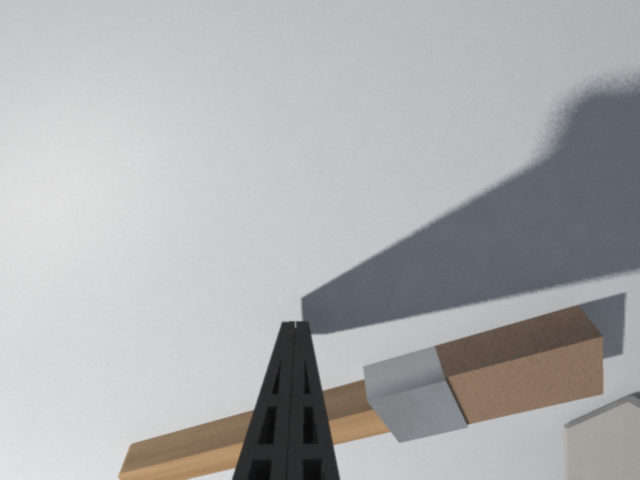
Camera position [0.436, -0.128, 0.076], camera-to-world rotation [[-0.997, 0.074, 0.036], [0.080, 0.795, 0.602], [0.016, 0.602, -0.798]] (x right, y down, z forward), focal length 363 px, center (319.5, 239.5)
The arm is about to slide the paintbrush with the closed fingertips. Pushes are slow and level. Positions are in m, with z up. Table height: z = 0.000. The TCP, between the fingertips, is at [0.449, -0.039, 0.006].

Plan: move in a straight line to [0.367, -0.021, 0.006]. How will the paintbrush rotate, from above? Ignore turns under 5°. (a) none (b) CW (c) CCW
b

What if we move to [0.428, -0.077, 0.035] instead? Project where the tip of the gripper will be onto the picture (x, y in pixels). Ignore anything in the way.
[389, 331]
